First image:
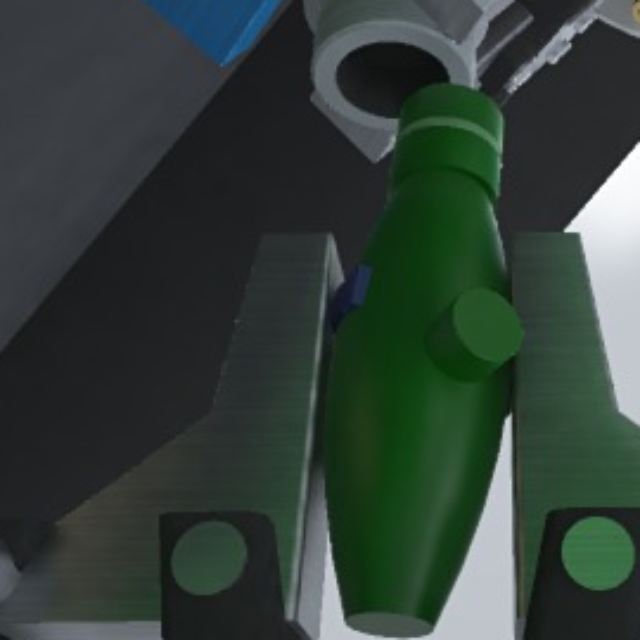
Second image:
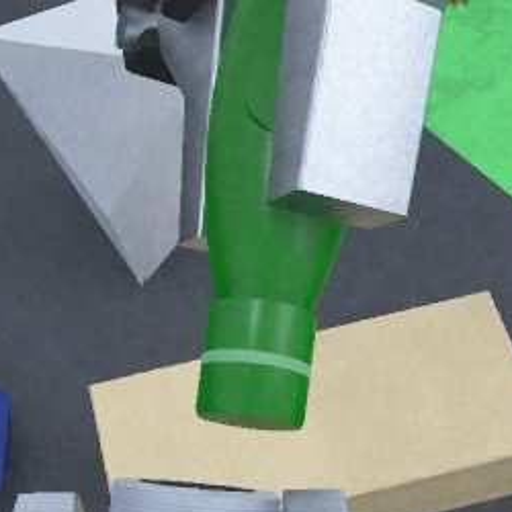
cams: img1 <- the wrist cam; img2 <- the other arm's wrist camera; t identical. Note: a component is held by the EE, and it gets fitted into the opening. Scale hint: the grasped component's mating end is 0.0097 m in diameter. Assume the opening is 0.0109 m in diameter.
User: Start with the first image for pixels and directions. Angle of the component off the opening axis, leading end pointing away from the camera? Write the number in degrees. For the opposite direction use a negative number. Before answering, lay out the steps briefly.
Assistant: If it were straight, the component would be seen about 51° from end-on
It's seen about 47° from end-on
Its rear end leans 51 - 47 = 4° toward the camera, so its leading end points away from the camera
So: 4

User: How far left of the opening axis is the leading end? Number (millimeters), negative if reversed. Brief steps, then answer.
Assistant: Leading end at (452, 119), opening at (393, 82)
Gap along the axis ≈ 6.2 mm
Pushed straight in, it lands at (453, 68)
Its miss has a component of 59.5 px right
Scale that way ≈ 10.36 px/mm
Offset = 59.5 / 10.36 = 5.7 mm
So: -5.7

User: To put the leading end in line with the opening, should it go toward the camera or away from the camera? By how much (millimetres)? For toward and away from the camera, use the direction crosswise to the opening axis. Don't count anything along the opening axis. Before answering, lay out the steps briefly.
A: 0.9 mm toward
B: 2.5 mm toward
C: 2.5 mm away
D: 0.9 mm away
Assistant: The first image: leading end at (452, 119), opening at (393, 82)
The second image: leading end at (249, 422), opening at (197, 485)
Let g be the gap along the axis, d the offset away from the first image's camera, and s the offset to the right in the first image
s ≈ 5.7 mm
In the first image it looks 3.0 mm out along the axis: 0.75 g + 0.66 d - 0.03 s = 3.0
In the second image it looks 4.1 mm across the axis (right is positive): -0.95 d + 0.31 s = 4.1
Solving: g = 6.4 mm, d = -2.5 mm
So: C

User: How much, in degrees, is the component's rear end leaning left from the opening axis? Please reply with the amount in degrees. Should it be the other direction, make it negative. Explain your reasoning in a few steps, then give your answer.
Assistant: Leading end at (452, 119)
30 mm back along its center line: (416, 409)
If it were straight, that would be at (446, 421)
The difference has a component of 30.6 px left
At about 13.1 px/mm, that's 30.6 / 13.1 = 2.3 mm
Its rear end leans asin(2.3 / 30) = 4° that way, so its leading end points right
So: 4
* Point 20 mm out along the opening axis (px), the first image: (382, 256)
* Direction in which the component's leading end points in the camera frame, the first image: [0.05, -0.82, 0.58]
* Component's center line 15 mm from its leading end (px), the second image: (270, 255)
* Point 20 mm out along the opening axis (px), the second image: (216, 270)
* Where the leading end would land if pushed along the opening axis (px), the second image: (242, 492)

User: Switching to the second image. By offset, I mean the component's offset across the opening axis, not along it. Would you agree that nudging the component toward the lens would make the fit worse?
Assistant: Yes

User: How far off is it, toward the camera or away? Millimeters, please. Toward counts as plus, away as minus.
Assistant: +4.6 mm
